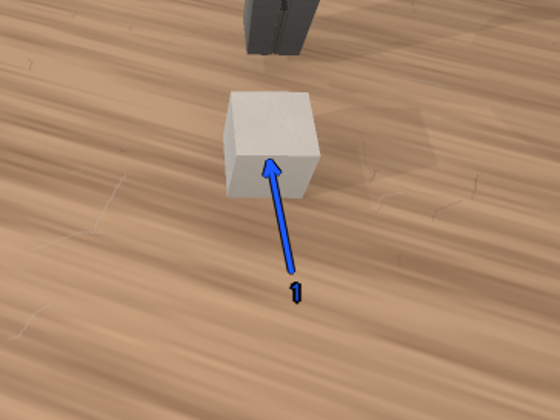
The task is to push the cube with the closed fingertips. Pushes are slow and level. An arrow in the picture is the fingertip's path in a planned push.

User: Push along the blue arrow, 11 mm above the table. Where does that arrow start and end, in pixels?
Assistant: From (291, 271) to (269, 161)

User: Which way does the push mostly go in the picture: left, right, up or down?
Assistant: up

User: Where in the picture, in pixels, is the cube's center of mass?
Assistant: (267, 145)

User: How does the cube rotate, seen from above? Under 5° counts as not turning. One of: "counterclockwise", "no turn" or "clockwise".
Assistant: no turn
